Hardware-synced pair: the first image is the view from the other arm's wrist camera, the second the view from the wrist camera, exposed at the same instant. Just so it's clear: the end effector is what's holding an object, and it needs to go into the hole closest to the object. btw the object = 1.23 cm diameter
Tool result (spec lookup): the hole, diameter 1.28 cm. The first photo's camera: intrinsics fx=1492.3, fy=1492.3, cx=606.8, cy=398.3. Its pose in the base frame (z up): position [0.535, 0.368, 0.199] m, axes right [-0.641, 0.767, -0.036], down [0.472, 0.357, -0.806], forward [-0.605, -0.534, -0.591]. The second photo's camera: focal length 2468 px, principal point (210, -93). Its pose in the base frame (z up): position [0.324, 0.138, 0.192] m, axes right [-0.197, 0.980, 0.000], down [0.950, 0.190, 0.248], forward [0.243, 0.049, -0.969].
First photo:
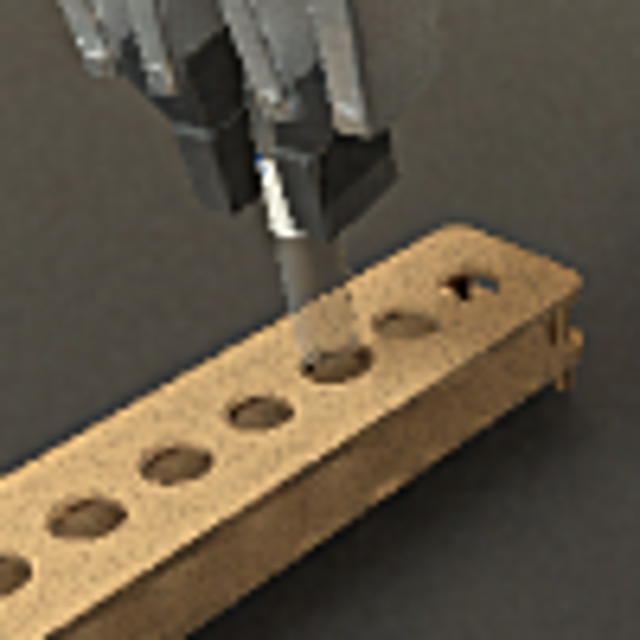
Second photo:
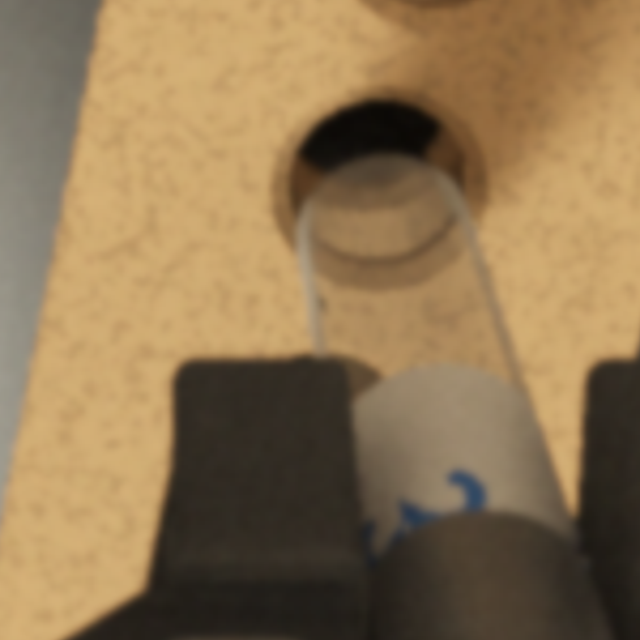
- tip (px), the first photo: (329, 351)
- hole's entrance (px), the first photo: (336, 362)
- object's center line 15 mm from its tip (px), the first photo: (318, 290)
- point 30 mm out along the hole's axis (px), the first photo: (314, 233)
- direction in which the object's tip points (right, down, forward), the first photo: [0.03, 0.77, 0.64]
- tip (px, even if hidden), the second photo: (383, 232)
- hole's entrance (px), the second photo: (379, 189)
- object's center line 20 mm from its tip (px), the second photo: (417, 368)
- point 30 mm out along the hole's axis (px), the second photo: (413, 373)
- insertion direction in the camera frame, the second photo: [0.00, -0.25, 0.97]
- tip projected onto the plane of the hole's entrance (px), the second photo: (379, 211)
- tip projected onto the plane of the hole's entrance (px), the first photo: (332, 366)

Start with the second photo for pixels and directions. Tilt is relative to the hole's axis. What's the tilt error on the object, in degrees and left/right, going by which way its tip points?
2° left

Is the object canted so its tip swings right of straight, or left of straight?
Left

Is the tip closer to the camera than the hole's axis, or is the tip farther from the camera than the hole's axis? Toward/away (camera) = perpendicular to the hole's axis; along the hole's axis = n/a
farther

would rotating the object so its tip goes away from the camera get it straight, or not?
yes

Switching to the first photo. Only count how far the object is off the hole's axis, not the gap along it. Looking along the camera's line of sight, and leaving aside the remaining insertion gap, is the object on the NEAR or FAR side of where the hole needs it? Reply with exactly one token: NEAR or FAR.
NEAR

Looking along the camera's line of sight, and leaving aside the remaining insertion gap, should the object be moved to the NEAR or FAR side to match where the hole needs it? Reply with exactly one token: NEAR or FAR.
FAR

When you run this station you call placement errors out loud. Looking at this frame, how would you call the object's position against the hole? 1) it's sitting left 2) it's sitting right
1

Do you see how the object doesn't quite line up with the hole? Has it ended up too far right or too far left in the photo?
It's ended up too far left.
